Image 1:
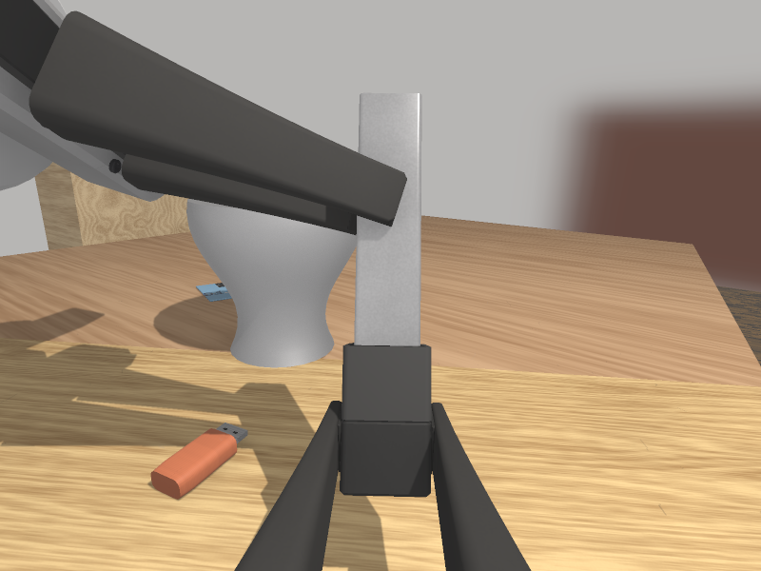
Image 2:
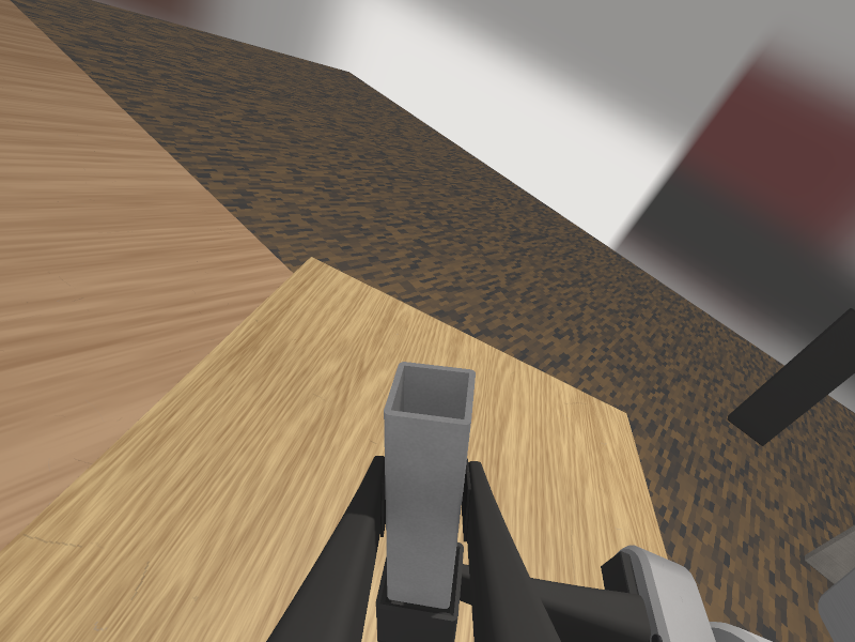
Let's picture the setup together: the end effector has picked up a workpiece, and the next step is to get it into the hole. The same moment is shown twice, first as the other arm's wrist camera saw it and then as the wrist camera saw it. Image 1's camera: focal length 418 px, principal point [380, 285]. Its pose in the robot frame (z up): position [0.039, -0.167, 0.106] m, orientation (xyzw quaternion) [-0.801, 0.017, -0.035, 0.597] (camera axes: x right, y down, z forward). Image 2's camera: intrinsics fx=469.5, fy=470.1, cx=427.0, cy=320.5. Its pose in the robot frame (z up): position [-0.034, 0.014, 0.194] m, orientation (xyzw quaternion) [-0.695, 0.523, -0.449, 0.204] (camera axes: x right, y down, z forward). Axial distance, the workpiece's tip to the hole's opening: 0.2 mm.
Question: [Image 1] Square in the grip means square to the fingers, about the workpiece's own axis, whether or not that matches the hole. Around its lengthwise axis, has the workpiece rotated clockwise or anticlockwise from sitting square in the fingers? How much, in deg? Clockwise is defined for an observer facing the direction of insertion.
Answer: 6° clockwise
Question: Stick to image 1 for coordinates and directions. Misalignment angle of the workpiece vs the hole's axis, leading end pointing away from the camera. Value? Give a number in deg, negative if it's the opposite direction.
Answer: 0
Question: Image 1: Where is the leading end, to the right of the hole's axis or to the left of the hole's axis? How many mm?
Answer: 0 mm
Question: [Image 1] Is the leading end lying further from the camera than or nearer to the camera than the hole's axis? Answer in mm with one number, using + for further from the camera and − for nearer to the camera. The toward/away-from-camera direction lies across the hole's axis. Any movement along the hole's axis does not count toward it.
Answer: 0
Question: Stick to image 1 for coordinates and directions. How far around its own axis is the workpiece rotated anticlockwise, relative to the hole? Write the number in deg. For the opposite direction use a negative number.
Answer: 0
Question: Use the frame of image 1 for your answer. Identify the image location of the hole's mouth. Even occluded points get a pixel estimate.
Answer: [387, 344]
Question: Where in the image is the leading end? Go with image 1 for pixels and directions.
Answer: [387, 344]
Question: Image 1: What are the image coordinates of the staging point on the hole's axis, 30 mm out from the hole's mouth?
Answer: [388, 252]
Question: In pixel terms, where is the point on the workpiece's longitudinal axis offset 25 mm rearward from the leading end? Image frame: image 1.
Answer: [388, 267]
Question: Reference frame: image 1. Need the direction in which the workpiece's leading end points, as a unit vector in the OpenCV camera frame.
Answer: [-0.02, 0.99, -0.10]
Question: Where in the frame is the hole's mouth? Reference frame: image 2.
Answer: [422, 573]
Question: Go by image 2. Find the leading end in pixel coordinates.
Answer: [422, 573]
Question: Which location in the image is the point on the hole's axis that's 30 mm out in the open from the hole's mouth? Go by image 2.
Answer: [425, 517]
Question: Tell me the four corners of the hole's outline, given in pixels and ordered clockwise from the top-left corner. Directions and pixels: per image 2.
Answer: [397, 540], [455, 549], [449, 611], [385, 600]
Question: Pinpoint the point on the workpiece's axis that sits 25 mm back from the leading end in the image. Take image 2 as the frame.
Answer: [424, 527]
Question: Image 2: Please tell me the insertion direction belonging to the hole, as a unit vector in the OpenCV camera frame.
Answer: [-0.04, 0.84, 0.54]
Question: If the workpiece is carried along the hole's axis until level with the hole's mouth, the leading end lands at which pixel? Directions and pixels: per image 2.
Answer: [422, 573]
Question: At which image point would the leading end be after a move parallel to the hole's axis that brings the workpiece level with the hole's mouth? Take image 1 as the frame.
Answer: [387, 344]
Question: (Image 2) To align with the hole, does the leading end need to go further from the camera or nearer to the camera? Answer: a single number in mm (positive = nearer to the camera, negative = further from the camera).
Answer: 0
